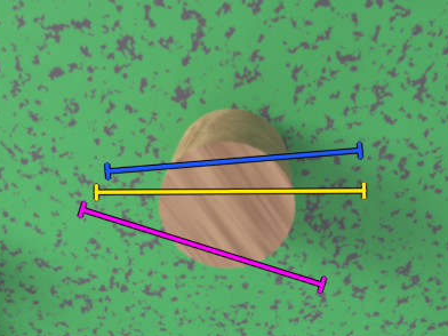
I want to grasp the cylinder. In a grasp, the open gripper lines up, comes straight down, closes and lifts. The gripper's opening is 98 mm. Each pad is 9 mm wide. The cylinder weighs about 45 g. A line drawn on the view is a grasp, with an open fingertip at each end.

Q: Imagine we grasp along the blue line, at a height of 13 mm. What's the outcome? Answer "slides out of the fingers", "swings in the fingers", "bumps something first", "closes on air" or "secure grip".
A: secure grip
